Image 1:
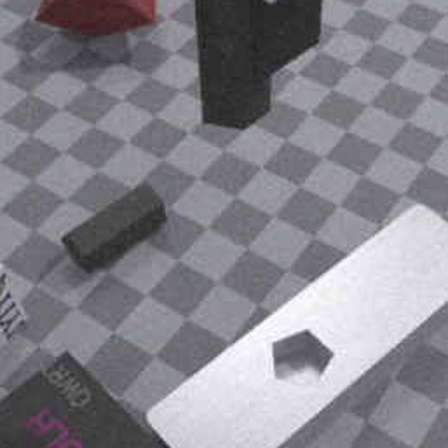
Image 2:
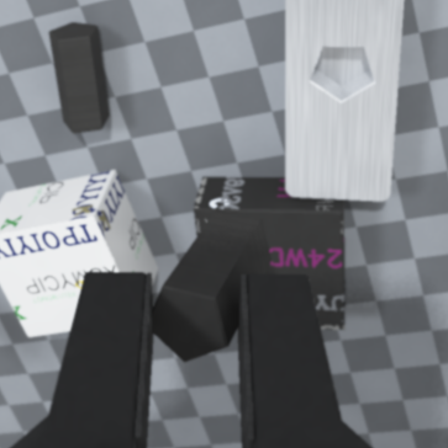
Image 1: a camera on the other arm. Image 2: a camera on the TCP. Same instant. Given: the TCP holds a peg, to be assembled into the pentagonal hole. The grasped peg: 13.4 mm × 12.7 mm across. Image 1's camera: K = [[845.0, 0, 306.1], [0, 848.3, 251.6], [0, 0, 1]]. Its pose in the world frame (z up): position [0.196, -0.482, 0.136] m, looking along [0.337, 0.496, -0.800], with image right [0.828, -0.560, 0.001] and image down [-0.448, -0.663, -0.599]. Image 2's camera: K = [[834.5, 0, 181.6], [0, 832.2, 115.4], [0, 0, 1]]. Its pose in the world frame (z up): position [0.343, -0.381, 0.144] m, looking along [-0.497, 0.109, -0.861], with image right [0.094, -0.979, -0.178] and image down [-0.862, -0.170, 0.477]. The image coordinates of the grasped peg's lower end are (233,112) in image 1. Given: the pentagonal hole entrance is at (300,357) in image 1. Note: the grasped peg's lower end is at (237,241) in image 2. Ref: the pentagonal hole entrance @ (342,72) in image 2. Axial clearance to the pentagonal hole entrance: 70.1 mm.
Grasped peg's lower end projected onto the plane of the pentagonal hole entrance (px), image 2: (271,72)
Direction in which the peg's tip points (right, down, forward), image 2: [0.33, -0.31, 0.89]
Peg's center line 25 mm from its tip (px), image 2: (192,313)
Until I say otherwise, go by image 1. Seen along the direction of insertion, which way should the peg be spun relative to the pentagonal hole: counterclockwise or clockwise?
It should be spun counterclockwise.
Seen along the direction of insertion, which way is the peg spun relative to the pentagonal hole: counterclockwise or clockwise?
It's spun clockwise.
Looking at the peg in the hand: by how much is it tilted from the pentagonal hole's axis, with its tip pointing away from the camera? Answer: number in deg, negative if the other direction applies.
-13
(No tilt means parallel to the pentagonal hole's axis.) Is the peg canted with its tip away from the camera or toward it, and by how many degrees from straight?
Tip toward the camera, 13°
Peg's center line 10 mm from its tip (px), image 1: (231,64)
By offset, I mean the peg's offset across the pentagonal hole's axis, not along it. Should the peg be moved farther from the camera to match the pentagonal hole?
No
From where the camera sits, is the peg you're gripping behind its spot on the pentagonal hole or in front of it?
Behind
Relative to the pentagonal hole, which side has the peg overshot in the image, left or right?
Left
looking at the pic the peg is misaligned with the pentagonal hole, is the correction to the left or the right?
to the right
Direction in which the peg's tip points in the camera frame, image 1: [-0.02, 0.76, 0.65]
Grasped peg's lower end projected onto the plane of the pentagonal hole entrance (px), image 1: (252,314)
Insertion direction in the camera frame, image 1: [0.00, 0.60, 0.80]
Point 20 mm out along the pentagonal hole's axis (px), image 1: (300,313)
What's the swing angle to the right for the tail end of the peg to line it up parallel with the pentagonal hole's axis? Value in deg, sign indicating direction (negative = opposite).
-2
